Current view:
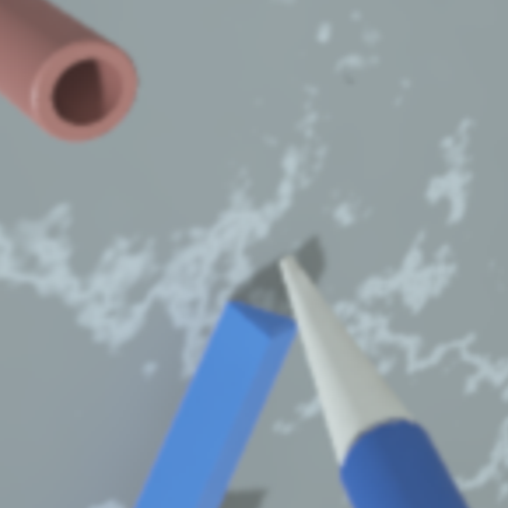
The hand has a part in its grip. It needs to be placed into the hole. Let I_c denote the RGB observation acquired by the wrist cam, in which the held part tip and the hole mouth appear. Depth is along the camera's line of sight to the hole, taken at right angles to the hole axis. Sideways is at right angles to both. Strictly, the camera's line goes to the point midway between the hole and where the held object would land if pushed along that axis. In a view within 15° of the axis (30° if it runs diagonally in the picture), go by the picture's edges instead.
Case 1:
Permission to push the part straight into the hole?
Not yet. Swing the part's back end 16° up in the image and 8° away from the camera, pivoting on its tip. Shift the part 1.8 mm up in the image and 13.1 mm toward the camera. Then push it straight in.

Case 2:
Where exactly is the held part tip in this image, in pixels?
(287, 261)

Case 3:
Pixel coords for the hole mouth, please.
(87, 92)

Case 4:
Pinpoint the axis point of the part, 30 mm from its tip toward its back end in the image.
(382, 452)

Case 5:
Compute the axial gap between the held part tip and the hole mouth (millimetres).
32.0 mm

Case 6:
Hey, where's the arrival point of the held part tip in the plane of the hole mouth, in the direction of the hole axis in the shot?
(149, 156)

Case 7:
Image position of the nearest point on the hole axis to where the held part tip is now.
(226, 195)

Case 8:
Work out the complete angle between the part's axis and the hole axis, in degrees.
18°
